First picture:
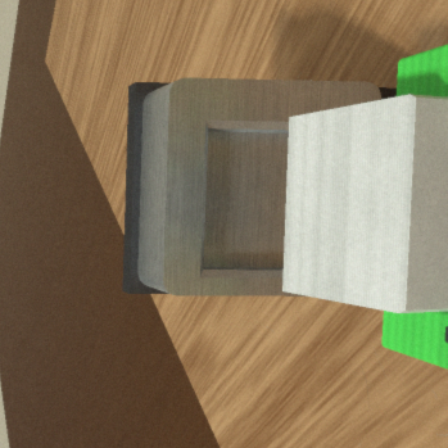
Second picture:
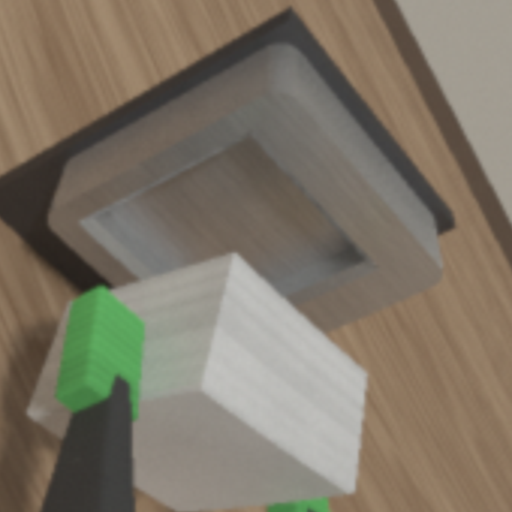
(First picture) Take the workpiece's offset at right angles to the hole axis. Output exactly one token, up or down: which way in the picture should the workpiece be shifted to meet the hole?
up
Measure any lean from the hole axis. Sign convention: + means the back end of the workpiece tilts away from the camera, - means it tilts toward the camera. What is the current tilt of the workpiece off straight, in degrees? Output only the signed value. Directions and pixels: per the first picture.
+10
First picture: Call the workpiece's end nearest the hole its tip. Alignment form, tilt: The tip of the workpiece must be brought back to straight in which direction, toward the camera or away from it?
The tip must be brought back 10° away from the camera.
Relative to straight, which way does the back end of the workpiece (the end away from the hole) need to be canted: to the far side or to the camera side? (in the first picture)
Camera side
